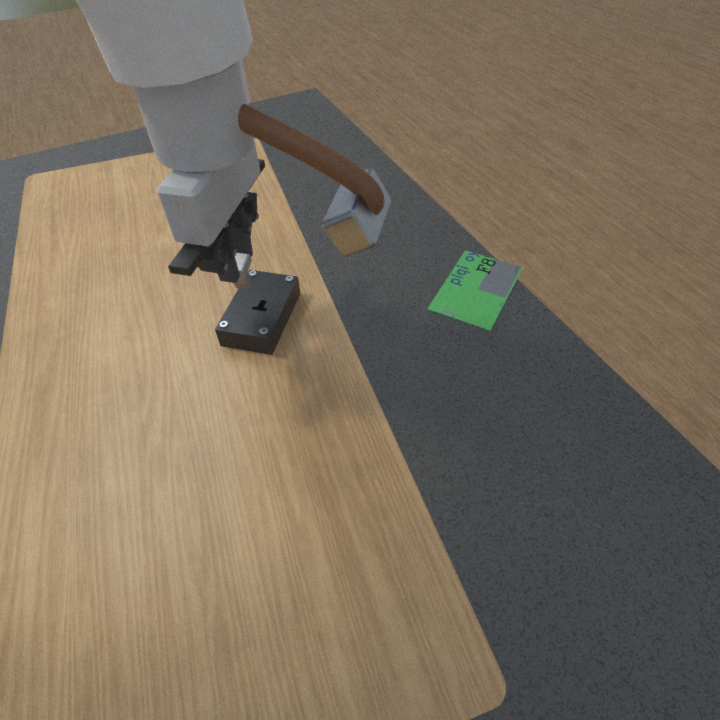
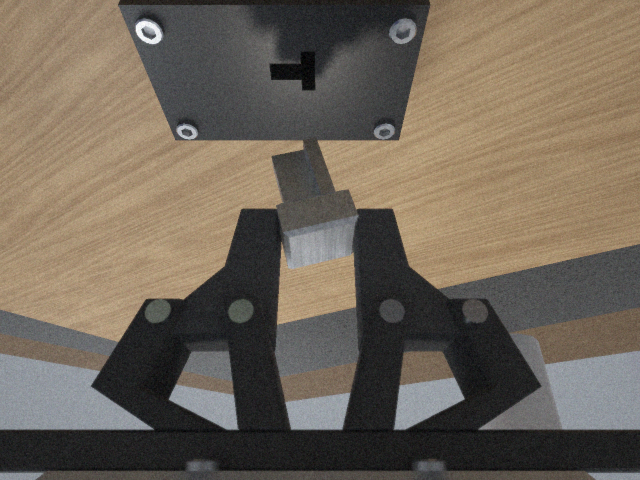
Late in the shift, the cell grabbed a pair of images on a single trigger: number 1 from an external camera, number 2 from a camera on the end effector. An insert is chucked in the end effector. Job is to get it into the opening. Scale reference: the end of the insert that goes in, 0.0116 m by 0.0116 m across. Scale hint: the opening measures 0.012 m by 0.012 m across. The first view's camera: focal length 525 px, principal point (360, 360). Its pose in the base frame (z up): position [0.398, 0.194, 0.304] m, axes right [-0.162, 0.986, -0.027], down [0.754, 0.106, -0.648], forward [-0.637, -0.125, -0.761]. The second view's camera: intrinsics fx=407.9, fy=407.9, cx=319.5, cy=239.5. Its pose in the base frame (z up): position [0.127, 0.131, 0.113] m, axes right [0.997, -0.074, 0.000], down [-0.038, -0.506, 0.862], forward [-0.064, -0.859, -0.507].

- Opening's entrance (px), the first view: (261, 305)
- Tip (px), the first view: (245, 282)
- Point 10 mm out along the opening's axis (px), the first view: (259, 295)
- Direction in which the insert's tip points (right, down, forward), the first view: [0.08, 0.43, 0.90]
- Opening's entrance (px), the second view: (292, 71)
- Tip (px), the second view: (294, 156)
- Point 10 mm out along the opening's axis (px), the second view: (291, 97)
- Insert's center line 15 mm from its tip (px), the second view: (308, 202)
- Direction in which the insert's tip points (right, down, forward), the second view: [-0.26, -0.83, 0.49]
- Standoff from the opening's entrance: 22.2 mm
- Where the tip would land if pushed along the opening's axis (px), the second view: (296, 97)
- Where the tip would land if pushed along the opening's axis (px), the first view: (251, 304)
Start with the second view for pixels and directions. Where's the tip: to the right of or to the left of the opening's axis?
Right
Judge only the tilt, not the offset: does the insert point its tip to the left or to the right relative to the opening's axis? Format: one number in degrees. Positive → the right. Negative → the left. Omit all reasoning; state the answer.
-15
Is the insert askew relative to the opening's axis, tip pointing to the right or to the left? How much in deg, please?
Left, 15°
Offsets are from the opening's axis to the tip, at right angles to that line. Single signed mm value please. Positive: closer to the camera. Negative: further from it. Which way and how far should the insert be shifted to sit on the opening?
8.4
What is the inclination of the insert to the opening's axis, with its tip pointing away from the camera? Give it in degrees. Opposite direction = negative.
2
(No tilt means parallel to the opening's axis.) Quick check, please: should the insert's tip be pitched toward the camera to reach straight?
Yes
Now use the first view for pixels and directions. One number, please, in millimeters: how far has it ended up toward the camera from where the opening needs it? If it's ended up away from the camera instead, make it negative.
-3.7 mm
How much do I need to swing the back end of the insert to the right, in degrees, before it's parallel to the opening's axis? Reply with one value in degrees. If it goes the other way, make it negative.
7
